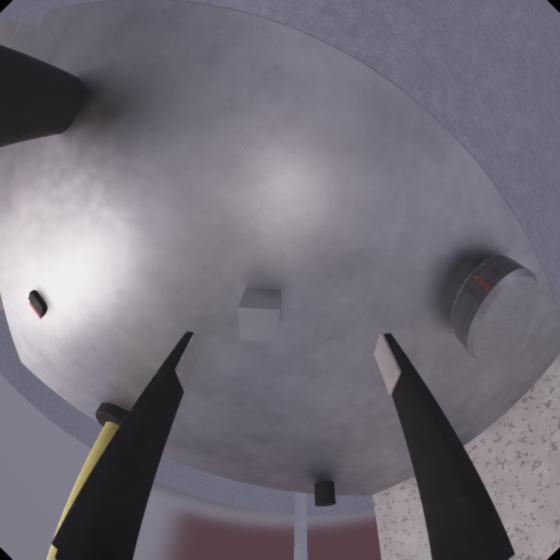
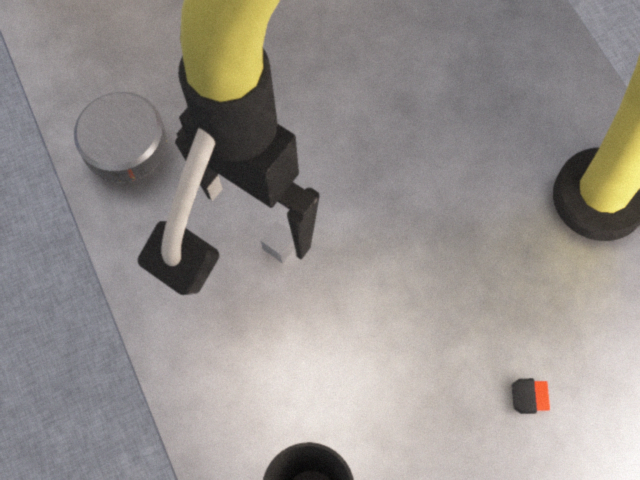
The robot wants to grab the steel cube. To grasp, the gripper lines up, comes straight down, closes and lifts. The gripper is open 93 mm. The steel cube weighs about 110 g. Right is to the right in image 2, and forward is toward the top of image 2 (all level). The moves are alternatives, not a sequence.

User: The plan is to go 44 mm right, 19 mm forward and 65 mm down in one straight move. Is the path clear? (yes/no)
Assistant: no

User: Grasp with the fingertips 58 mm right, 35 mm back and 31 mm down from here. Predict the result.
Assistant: A finger hits the steel cube on the way in.

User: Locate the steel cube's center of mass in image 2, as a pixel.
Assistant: (279, 242)
